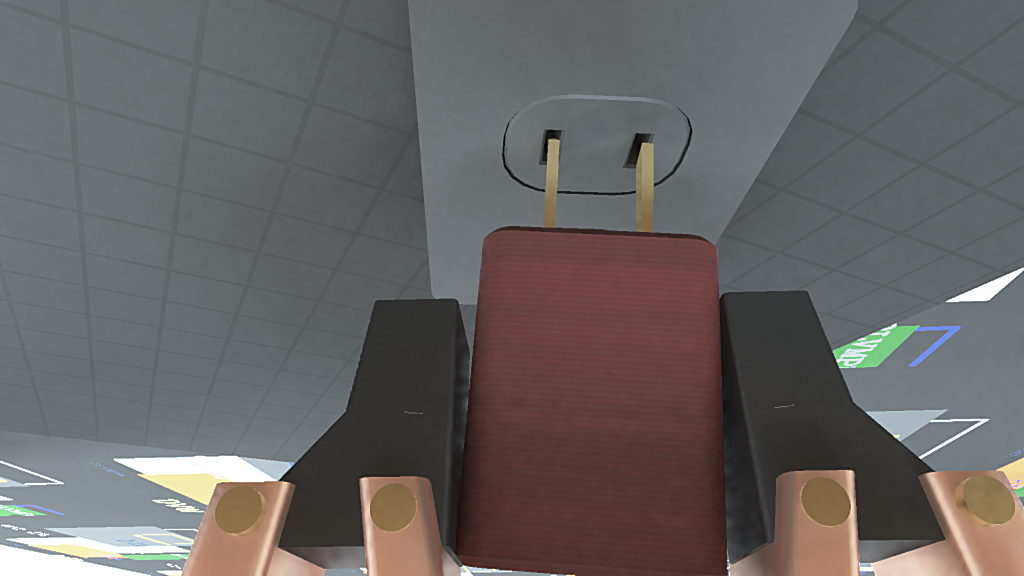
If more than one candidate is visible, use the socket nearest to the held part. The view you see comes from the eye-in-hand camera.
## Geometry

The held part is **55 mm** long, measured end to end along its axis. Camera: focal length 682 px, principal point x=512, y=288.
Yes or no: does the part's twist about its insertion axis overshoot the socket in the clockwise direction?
No

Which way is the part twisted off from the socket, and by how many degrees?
Counterclockwise, 6°

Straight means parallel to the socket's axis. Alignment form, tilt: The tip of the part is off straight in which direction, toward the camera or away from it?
The tip is off straight by 9° toward the camera.

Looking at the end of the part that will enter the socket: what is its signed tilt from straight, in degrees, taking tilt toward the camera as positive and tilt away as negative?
9°

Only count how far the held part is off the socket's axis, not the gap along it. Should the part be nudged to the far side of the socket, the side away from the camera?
Yes

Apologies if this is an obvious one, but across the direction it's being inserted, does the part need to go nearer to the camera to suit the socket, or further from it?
further

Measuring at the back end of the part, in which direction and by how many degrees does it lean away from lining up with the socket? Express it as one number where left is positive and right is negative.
+6°
